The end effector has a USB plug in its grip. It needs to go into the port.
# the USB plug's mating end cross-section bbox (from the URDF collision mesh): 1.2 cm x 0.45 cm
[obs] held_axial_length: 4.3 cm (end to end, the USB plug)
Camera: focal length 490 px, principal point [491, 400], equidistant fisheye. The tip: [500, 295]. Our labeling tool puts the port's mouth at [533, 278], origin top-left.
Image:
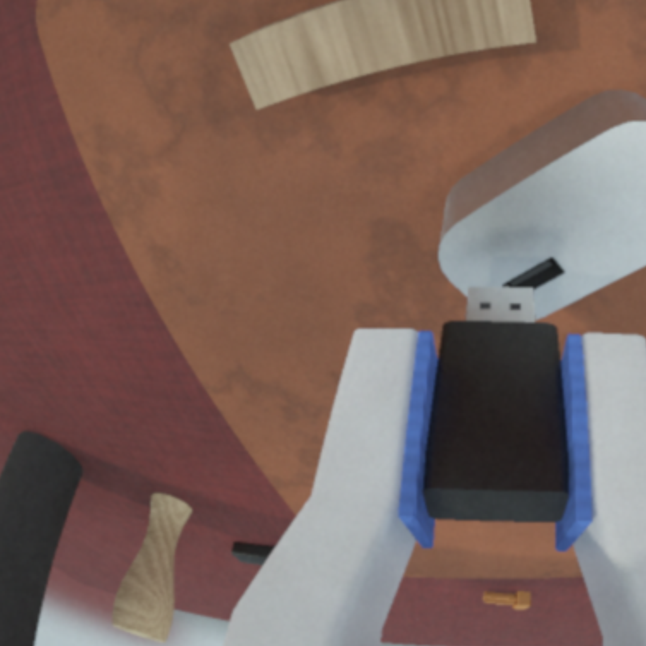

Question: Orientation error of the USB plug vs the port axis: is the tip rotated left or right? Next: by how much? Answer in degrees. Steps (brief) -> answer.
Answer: Tip at [500, 295]
30 mm back along its center line: [497, 426]
If it were straight, that would be at [503, 430]
The difference has a component of 5.3 px left
At about 6.87 px/mm, that's 5.3 / 6.87 = 0.8 mm
Its rear end leans asin(0.8 / 30) = 2° that way, so its tip points right
=> 2° right
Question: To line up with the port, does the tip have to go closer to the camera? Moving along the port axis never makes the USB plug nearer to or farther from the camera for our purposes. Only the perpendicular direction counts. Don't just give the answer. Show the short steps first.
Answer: Tip at [500, 295], port at [533, 278]
Gap along the axis ≈ 9.0 mm
Pushed straight in, it lands at [500, 267]
Its miss has a component of 13.7 px closer to the camera
Scale that way ≈ 3.89 px/mm
Offset = 13.7 / 3.89 = 3.5 mm
=> No
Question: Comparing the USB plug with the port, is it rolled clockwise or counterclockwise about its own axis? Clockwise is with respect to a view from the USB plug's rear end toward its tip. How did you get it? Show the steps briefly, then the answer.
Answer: Across its tip, its midline runs from [468, 295] to [532, 296]
Matched to the port, that would run from [475, 310] to [527, 281]
So it's rolled about 37° clockwise
=> Clockwise
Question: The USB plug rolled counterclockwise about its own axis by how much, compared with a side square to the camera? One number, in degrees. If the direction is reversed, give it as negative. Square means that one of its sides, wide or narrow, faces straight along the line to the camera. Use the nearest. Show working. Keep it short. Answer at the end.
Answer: Across its tip, its midline runs from [468, 295] to [532, 296]
Square to the camera, that would run from [468, 295] to [532, 296]
So it's rolled about 0°
=> 0
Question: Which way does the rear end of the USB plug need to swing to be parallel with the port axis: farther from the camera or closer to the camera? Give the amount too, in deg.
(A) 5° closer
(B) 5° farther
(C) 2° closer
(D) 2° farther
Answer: D
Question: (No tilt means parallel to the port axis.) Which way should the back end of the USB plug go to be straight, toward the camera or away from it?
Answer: Away from the camera, by 2°.
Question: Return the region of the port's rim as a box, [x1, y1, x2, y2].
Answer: [500, 255, 566, 300]
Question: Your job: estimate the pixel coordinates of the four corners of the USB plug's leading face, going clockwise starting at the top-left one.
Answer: [468, 285], [533, 287], [532, 306], [468, 304]
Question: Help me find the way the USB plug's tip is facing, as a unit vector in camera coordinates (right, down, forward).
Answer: [0.03, -0.78, 0.63]
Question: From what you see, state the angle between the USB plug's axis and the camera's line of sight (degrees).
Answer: 39
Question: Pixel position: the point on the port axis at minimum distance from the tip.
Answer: [536, 307]
